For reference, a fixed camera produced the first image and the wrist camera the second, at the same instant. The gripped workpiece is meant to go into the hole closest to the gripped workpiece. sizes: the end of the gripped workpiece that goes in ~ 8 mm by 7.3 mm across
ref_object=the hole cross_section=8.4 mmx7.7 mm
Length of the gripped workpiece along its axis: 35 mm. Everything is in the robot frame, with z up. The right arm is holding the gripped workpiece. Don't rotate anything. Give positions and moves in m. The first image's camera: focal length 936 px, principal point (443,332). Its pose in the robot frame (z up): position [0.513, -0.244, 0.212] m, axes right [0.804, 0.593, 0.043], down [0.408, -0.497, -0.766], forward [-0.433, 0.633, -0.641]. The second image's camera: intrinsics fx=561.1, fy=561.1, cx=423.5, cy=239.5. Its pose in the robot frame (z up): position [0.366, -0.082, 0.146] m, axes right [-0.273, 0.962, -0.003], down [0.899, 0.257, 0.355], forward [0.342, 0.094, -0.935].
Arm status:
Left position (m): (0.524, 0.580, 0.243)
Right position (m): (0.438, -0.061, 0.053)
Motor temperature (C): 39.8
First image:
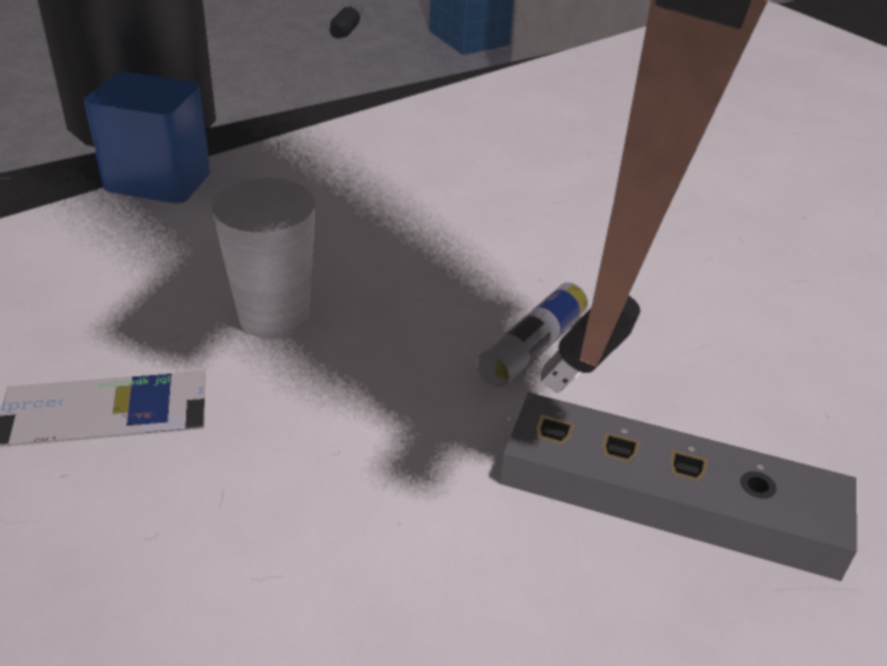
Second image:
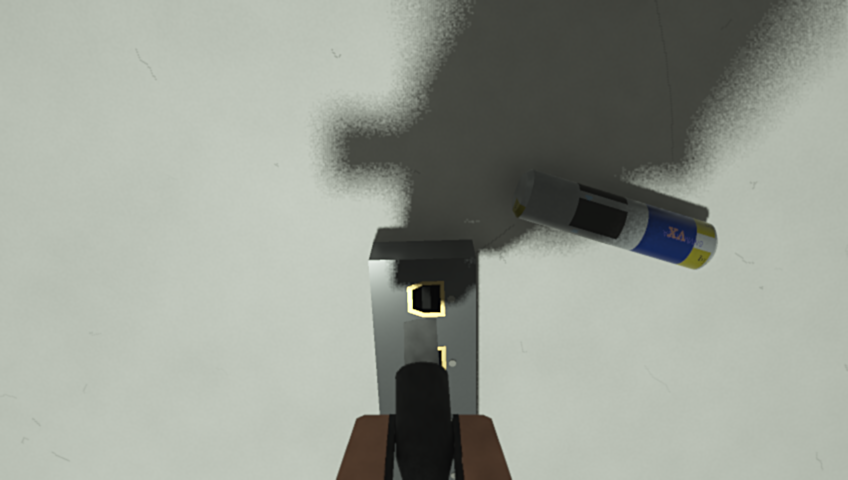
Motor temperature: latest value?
39.8 C
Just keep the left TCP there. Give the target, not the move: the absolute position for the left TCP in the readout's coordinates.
(0.524, 0.580, 0.243)
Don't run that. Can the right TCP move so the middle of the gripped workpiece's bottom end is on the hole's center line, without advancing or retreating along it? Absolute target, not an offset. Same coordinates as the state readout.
(0.440, -0.059, 0.053)
